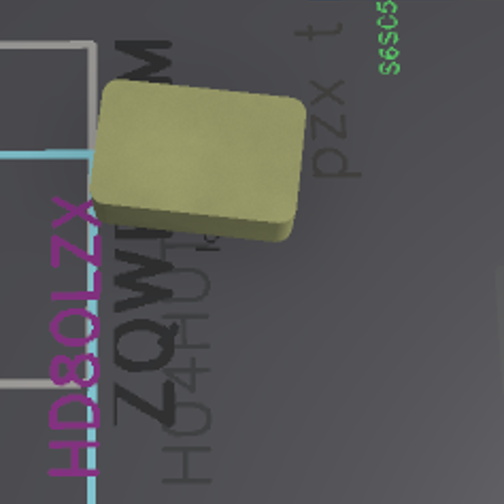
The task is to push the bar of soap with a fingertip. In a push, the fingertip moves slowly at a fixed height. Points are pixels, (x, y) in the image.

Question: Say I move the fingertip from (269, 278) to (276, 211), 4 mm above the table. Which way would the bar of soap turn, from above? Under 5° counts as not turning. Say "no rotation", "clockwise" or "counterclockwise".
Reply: counterclockwise
